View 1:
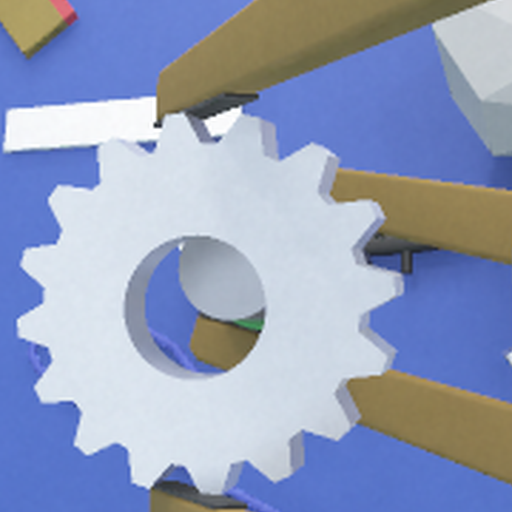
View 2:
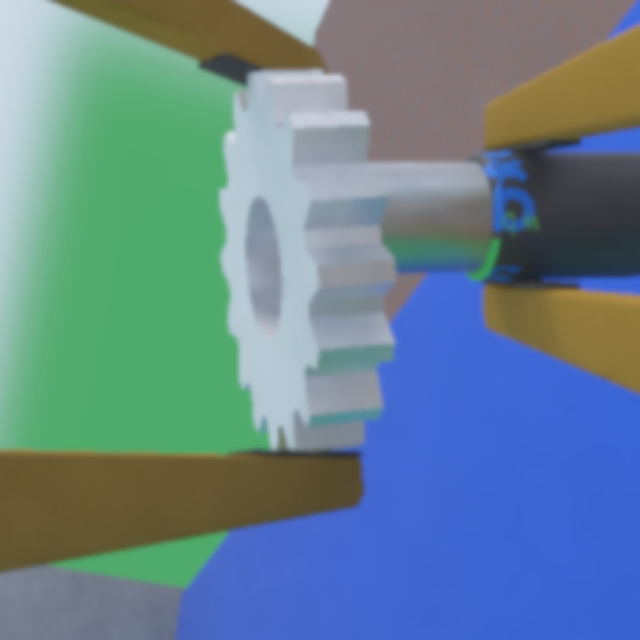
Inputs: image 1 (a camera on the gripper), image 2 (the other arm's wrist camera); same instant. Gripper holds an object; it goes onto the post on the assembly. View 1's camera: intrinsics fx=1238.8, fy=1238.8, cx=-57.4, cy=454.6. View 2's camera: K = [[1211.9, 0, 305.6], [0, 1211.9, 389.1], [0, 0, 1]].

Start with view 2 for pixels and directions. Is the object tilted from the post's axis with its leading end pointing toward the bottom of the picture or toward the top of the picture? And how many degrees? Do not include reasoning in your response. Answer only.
up, 3°

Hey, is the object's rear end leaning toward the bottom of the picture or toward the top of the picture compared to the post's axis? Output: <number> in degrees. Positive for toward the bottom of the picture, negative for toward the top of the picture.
+3

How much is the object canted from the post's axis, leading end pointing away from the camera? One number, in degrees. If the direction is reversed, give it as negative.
+3
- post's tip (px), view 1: (230, 265)
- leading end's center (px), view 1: (210, 305)
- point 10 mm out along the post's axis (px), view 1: (208, 262)
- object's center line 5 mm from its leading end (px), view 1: (200, 307)
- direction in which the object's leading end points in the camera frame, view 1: [0.44, -0.15, 0.88]
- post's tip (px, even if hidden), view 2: (343, 219)
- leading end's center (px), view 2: (330, 263)
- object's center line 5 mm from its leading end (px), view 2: (290, 265)
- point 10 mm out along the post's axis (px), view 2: (263, 220)
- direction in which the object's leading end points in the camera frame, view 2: [0.96, -0.10, 0.27]
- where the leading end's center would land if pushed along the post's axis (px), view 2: (342, 262)
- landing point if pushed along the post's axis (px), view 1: (214, 305)
